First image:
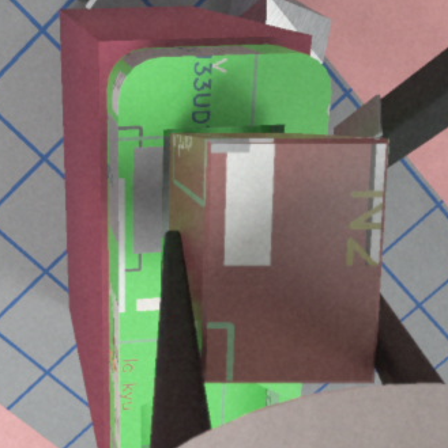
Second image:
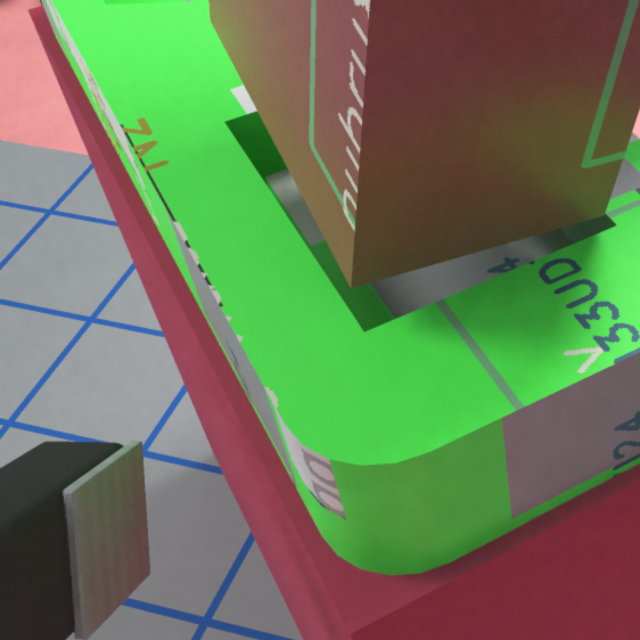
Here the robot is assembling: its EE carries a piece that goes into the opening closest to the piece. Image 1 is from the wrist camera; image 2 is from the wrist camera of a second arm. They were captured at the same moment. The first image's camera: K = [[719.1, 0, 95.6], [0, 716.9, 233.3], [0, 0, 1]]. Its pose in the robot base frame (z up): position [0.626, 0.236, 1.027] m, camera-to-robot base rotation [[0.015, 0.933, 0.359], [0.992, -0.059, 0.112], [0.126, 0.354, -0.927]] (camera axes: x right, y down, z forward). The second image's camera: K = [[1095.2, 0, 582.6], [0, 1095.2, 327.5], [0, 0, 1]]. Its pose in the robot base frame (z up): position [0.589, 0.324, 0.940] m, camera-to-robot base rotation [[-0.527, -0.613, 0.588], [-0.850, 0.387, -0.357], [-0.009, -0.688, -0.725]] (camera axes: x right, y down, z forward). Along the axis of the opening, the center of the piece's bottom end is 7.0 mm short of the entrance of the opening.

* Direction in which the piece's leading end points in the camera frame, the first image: [0.00, -0.15, 0.99]
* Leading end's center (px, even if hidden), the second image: (402, 121)

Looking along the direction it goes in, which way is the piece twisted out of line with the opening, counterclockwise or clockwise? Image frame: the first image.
It's twisted 2° clockwise out of line.

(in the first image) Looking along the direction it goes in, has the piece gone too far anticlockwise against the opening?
No
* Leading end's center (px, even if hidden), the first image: (228, 217)
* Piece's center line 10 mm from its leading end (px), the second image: (409, 51)
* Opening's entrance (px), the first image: (220, 208)
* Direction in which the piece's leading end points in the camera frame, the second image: [-0.21, 0.59, 0.78]
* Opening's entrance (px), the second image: (410, 170)
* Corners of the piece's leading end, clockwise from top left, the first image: (173, 136), (289, 136), (282, 296), (170, 296)
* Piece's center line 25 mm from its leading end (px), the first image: (250, 233)
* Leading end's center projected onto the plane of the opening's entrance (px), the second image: (410, 170)
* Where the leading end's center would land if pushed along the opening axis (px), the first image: (220, 208)

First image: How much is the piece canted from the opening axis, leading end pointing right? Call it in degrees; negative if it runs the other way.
7

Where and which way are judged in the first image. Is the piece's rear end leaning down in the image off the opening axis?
No

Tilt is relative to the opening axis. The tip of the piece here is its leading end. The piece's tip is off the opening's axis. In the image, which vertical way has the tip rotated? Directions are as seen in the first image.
Down
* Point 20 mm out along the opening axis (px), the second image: (386, 17)
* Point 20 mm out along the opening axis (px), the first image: (246, 236)

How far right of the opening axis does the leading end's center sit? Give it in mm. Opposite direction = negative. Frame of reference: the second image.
0
